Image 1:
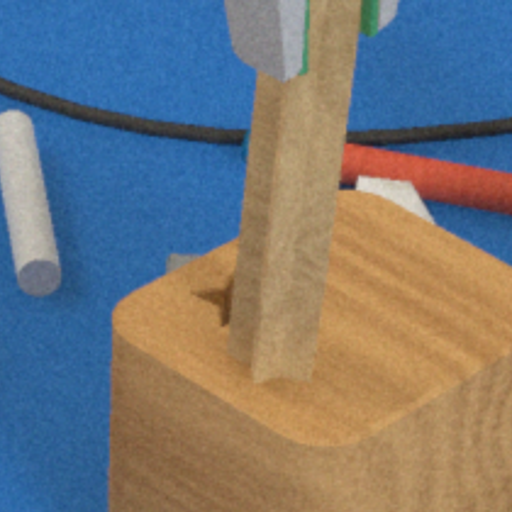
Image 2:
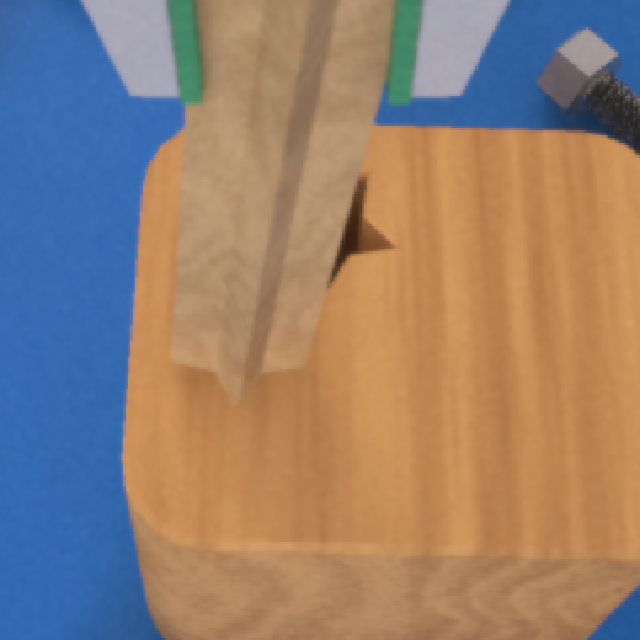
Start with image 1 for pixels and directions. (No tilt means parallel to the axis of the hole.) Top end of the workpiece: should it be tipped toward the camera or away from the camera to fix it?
toward
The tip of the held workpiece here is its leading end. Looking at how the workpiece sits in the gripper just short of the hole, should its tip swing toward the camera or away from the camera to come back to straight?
Its tip should swing 2° away from the camera.
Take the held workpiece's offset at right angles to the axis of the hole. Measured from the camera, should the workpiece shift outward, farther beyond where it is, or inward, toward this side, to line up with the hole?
Outward
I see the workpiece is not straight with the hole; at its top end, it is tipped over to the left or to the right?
It is tipped to the right.
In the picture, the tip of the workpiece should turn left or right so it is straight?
right
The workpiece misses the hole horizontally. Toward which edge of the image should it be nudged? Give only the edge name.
left
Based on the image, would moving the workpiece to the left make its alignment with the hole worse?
No
